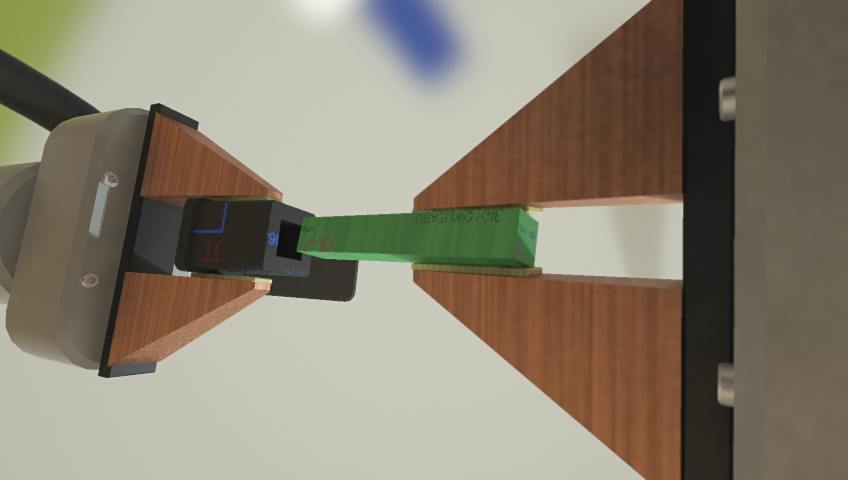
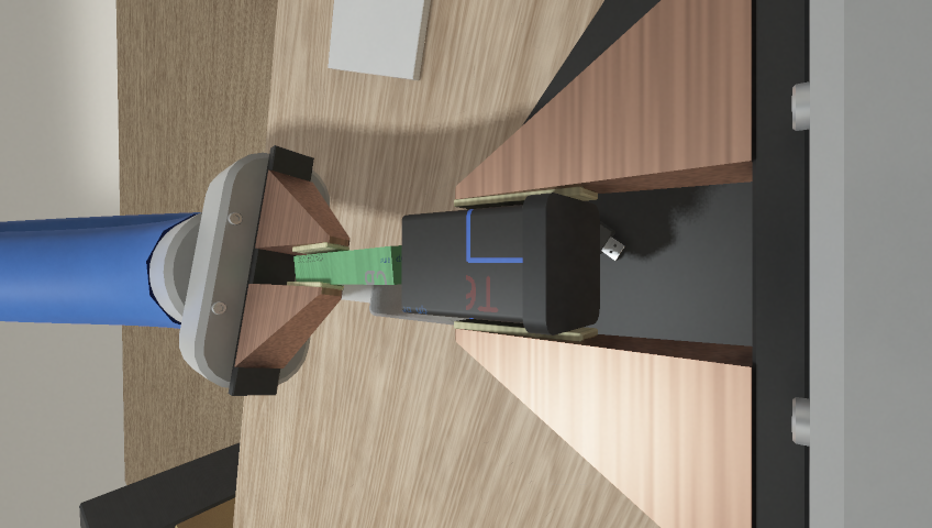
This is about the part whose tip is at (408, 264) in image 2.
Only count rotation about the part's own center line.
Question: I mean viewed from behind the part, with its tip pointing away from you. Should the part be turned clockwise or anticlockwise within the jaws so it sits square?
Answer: Anticlockwise

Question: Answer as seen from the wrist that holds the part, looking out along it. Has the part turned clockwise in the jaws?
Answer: Yes
